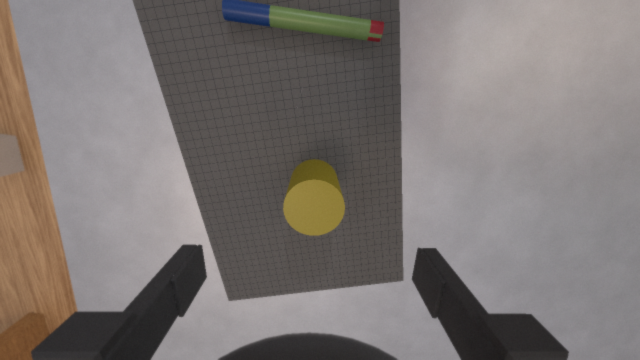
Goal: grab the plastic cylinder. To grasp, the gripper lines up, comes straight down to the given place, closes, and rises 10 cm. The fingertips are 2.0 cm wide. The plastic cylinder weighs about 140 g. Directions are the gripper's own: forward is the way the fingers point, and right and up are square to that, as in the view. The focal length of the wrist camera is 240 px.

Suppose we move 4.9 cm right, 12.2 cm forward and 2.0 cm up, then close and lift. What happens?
A finger hits the plastic cylinder on the way in.

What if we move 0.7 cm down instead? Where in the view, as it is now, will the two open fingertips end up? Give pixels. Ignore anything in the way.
(206, 272) and (412, 274)

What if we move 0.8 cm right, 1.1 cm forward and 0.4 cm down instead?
(229, 254) and (418, 256)

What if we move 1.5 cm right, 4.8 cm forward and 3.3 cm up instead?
(253, 172) and (416, 175)

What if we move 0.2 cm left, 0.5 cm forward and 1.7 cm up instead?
(202, 227) and (412, 230)
